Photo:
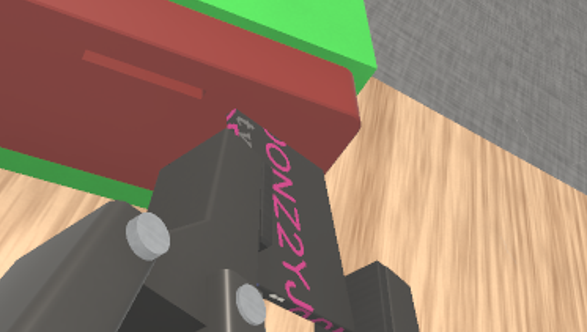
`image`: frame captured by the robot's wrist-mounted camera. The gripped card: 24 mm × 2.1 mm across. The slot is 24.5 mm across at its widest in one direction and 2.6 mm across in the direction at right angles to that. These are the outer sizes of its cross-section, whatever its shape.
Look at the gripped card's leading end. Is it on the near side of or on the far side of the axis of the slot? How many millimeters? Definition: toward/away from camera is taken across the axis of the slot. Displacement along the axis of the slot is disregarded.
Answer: Near side, 5.0 mm
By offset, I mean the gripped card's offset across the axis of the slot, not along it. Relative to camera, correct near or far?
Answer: Far
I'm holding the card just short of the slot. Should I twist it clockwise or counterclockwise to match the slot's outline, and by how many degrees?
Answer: Counterclockwise, 24.3 degrees.
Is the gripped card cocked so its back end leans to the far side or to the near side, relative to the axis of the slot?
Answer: Far side
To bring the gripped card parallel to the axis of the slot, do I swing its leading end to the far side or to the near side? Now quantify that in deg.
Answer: Far side, 4.9°
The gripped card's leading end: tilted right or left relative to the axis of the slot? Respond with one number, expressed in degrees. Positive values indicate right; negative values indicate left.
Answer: -5.6
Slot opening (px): (145, 75)
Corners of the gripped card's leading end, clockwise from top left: (225, 113), (235, 107), (323, 169), (313, 174)
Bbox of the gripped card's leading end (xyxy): [225, 107, 323, 174]
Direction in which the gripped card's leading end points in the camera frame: [-0.13, -0.74, 0.66]
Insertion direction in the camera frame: [-0.04, -0.68, 0.73]
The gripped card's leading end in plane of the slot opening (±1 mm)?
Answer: No
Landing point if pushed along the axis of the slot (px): (273, 63)
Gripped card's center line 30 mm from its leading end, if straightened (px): (283, 291)
